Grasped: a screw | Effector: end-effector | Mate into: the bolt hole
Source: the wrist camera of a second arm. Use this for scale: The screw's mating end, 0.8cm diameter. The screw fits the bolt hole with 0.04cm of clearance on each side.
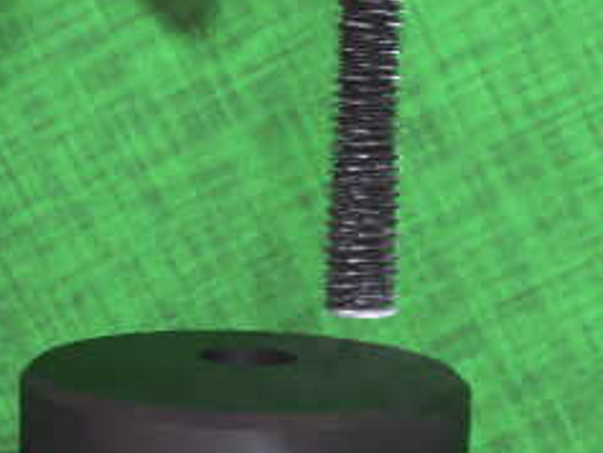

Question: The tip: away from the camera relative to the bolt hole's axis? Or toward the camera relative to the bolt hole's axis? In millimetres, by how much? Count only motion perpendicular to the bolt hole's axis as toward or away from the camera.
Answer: Away, 25 mm

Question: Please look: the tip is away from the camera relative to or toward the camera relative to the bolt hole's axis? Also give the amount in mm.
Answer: Away, 25 mm

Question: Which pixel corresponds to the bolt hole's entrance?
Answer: (247, 356)

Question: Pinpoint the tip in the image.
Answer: (358, 312)

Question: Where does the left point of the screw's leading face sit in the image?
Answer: (320, 310)

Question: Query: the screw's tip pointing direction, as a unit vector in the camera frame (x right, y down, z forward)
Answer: [-0.02, 0.99, 0.14]

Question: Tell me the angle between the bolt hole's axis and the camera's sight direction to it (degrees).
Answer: 79 degrees

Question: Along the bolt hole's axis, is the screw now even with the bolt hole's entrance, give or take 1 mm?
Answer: Yes

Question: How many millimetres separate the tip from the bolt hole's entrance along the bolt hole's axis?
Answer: 0 mm

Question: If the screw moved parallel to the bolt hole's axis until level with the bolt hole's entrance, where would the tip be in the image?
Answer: (358, 314)

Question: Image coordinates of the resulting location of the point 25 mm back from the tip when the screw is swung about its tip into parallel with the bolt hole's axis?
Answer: (369, 61)
